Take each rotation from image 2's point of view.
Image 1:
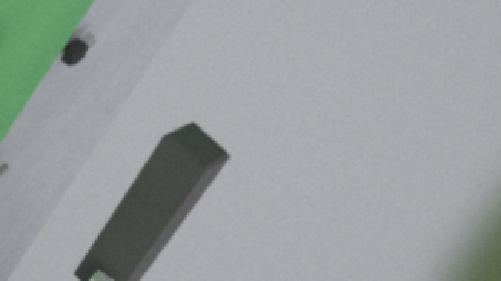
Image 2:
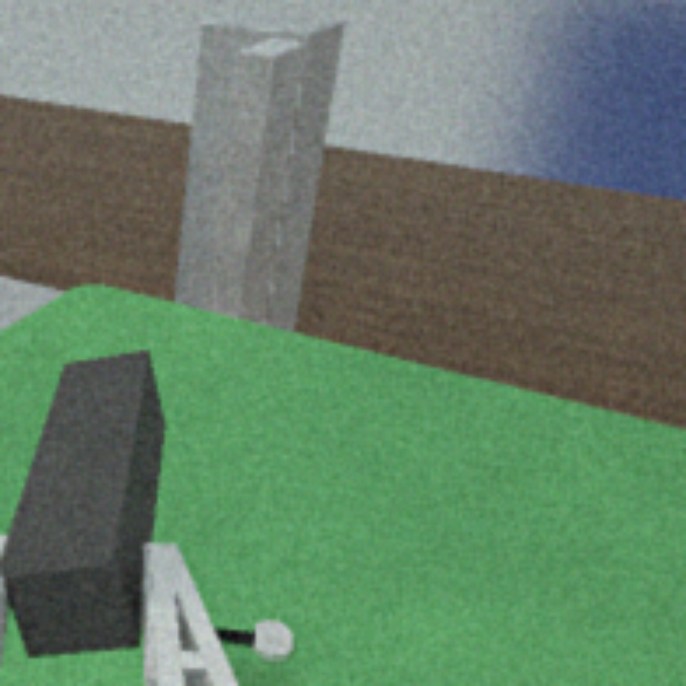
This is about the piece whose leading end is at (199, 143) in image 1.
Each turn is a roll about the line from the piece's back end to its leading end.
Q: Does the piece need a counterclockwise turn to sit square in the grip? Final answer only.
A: no
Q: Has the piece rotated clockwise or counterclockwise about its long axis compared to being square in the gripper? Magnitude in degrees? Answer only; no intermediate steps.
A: 15.9 degrees counterclockwise
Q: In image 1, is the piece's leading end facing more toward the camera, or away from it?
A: toward
